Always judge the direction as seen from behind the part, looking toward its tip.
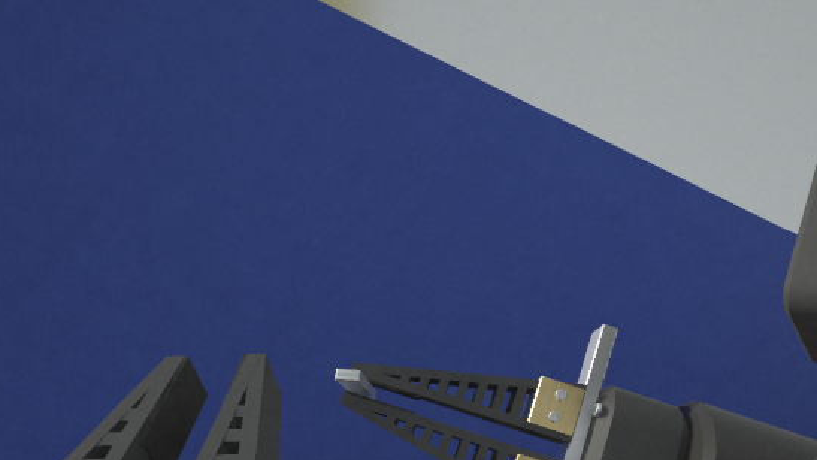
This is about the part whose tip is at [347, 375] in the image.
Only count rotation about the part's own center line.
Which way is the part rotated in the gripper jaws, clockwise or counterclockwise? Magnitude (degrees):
Clockwise, 14.0 deg
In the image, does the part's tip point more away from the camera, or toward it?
Toward
